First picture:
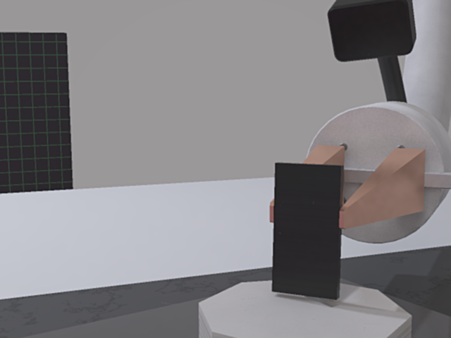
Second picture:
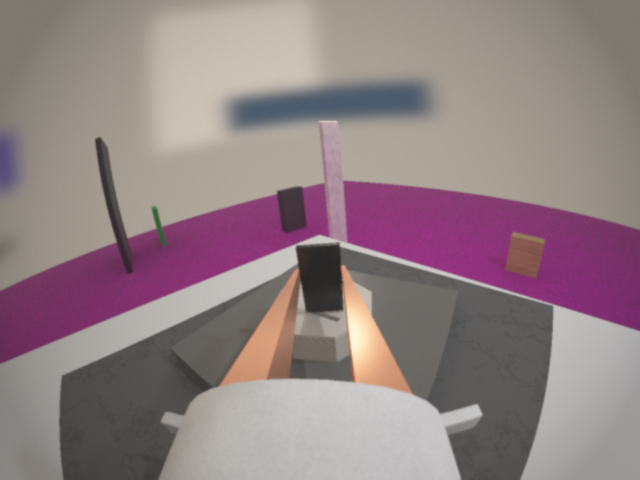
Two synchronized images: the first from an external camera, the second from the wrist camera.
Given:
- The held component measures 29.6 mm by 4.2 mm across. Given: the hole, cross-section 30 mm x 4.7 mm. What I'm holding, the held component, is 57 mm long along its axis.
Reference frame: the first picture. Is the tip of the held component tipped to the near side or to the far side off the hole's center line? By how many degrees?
5 degrees to the near side

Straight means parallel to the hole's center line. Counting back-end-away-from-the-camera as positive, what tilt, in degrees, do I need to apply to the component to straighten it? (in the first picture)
-5 degrees

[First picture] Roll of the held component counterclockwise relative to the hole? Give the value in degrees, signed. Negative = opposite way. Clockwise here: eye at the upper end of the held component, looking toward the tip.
32

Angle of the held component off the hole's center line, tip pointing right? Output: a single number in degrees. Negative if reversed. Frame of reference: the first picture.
-1

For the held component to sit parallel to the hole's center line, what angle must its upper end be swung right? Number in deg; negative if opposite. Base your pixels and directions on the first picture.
-1
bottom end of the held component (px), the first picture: (305, 294)
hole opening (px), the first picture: (312, 296)
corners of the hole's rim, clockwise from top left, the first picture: (286, 288), (294, 287), (339, 305), (331, 307)
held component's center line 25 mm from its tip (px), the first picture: (306, 238)
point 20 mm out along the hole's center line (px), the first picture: (312, 252)
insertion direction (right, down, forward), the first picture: [0.01, 0.99, 0.14]
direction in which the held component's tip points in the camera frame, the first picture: [-0.02, 1.00, 0.06]
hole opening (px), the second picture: (322, 314)
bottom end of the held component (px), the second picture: (324, 310)
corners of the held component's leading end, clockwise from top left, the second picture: (306, 309), (343, 307), (343, 310), (305, 312)
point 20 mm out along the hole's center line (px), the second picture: (319, 293)
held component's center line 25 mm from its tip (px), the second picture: (321, 284)
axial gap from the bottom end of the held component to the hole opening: 1.7 mm
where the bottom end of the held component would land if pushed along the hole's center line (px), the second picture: (324, 311)
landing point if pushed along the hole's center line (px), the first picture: (305, 298)

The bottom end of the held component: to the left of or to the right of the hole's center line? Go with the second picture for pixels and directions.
right

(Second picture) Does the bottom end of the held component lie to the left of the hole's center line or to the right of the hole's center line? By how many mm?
2.3 mm right

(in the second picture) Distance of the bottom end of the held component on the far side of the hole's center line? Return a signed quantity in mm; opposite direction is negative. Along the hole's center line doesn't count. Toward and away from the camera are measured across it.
3.5

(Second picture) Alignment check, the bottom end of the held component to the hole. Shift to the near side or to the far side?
near side
